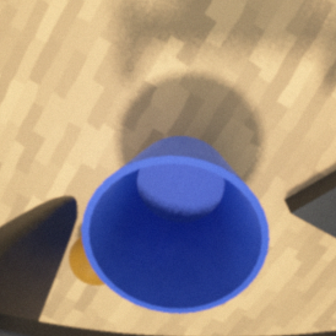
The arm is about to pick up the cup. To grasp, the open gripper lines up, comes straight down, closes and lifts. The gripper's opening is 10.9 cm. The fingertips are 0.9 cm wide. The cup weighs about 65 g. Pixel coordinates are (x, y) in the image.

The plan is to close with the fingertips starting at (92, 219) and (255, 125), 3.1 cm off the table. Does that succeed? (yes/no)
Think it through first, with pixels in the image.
Way in: clear.
The fingers overlap it by 4.4 cm from their tips.
Width at the pads: 8.5 cm
Once gripped, the pads press on it about 10° from head-on.
Weight: about 65 g
Center of mass: (178, 205), 1.6 cm horizontally from the middle of where it's gripped
The pads can hold that.
Answer: yes
